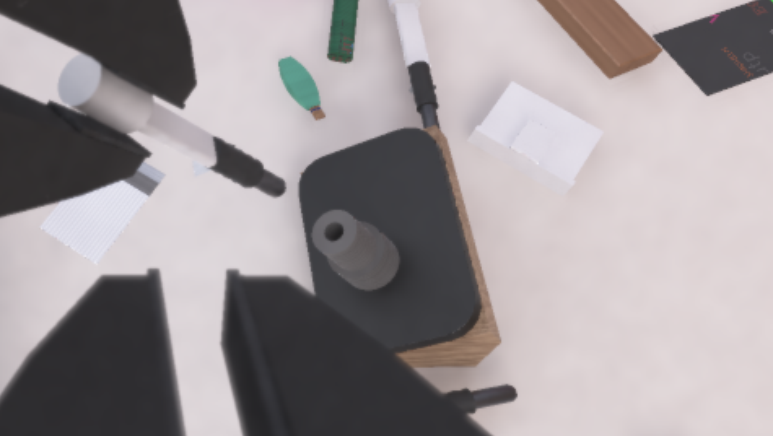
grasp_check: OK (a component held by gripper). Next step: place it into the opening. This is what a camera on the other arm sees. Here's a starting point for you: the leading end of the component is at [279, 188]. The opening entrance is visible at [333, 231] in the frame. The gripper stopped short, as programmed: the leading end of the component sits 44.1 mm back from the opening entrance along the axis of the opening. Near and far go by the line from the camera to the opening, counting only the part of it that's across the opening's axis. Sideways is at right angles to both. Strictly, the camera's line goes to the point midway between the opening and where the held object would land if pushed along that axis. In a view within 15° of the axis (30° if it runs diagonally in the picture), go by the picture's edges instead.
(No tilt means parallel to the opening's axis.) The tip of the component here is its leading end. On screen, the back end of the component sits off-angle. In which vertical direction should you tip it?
Up
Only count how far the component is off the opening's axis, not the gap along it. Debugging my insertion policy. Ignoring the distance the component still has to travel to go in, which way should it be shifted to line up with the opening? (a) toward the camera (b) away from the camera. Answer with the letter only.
b
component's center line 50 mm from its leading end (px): [154, 120]
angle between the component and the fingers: 15°
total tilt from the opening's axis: 7°
